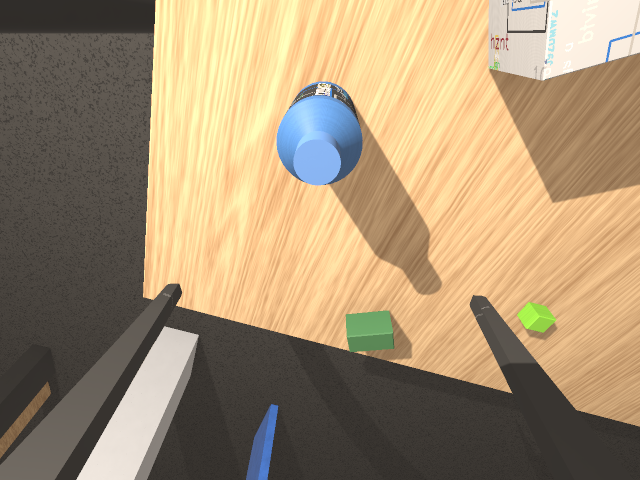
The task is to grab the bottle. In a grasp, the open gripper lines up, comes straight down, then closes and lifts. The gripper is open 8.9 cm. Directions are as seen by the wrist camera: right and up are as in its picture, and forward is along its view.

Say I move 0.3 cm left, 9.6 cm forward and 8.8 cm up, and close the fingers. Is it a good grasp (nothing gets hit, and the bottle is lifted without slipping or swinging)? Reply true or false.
false
